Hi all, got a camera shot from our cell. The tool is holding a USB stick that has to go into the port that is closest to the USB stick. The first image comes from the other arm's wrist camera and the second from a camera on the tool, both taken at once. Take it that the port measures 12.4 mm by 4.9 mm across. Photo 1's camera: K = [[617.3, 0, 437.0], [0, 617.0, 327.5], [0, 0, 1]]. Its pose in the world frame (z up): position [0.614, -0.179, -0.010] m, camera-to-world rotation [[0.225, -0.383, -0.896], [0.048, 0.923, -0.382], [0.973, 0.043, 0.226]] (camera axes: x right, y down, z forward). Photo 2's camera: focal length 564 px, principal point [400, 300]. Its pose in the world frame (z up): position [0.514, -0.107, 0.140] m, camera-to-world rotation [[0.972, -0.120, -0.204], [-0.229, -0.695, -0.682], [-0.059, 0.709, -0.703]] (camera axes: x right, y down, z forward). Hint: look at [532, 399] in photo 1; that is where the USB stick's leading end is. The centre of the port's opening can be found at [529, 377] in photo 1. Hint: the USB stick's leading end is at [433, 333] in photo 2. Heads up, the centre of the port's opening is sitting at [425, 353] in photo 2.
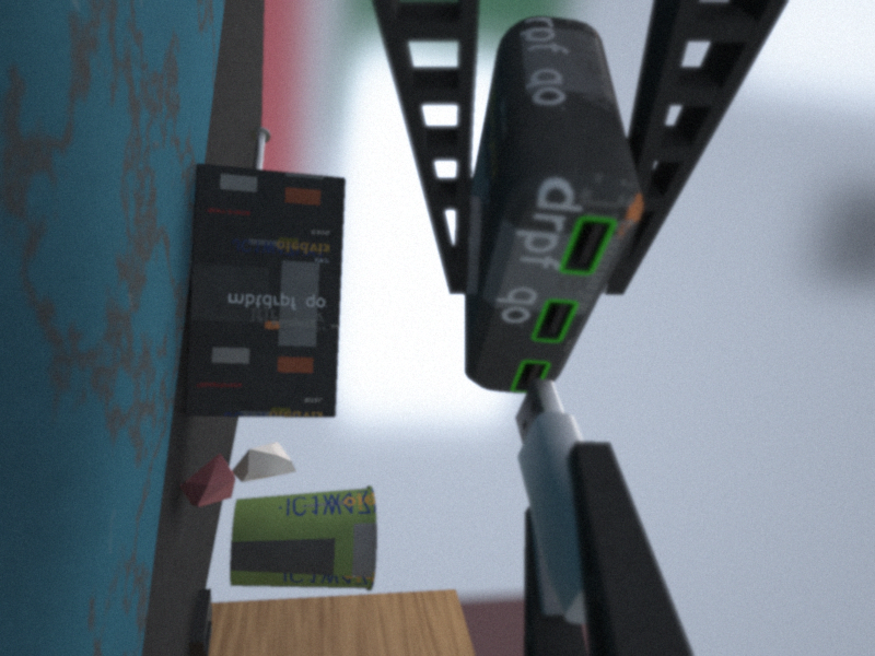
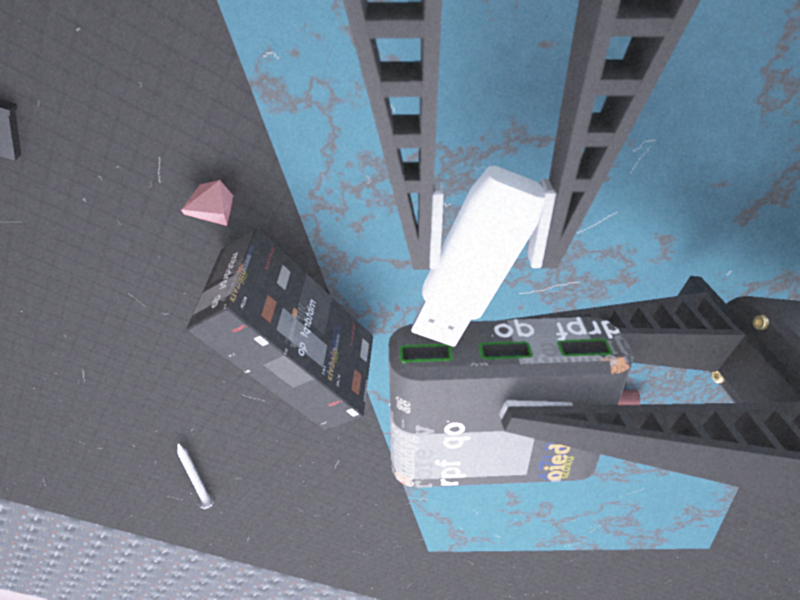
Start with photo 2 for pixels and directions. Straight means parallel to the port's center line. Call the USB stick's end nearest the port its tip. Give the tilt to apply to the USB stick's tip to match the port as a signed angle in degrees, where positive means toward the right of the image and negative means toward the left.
+20°

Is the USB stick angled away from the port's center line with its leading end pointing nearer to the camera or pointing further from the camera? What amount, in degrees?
2° further

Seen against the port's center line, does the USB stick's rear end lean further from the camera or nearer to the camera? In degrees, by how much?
2° nearer

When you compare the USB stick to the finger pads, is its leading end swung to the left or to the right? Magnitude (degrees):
19° left

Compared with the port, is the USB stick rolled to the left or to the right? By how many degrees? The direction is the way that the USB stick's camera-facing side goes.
10° left

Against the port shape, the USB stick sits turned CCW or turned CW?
CW

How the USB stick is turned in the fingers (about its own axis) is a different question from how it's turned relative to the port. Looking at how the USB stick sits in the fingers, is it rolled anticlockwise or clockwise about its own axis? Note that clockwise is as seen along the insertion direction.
clockwise
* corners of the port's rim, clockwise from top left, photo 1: [525, 361], [547, 363], [534, 392], [513, 390]
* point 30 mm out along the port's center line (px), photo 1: [539, 506]
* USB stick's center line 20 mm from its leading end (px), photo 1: [555, 468]
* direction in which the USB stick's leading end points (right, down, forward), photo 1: [-0.09, -0.57, 0.82]
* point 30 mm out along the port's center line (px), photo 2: [428, 260]
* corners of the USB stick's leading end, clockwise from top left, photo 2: [413, 320], [455, 335], [454, 346], [411, 331]
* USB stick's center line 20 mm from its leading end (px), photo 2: [464, 277]
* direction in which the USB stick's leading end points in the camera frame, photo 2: [-0.33, 0.70, 0.63]
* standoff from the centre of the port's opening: 6.8 mm
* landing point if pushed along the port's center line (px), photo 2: [432, 352]
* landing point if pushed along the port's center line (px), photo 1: [530, 373]
